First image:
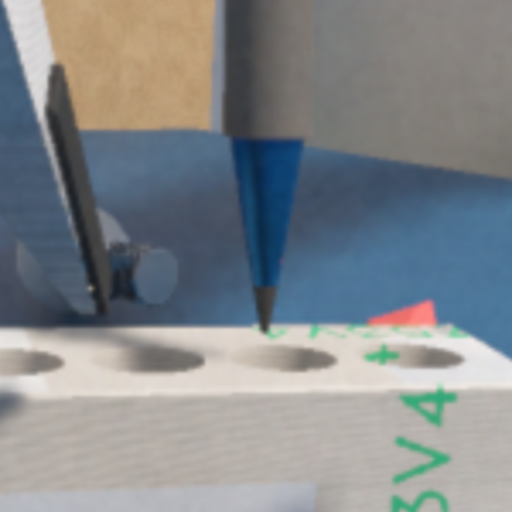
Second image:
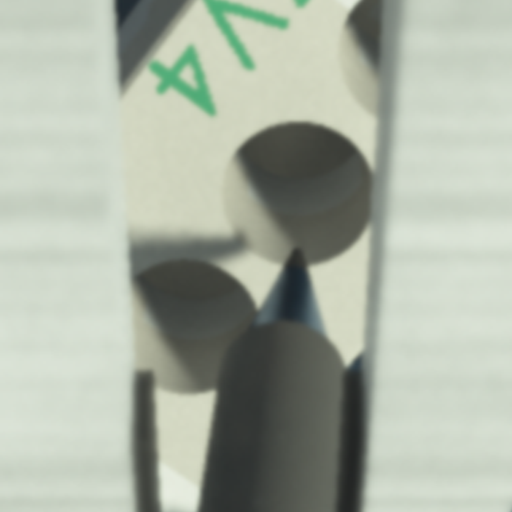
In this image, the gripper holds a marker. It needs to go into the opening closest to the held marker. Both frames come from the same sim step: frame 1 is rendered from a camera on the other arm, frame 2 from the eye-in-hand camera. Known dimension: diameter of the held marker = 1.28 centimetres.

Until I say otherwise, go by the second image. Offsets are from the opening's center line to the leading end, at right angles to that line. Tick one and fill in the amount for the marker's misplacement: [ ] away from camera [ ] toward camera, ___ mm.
Away from camera, 5 mm
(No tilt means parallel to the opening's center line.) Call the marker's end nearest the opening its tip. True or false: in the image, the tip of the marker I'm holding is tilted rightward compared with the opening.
True
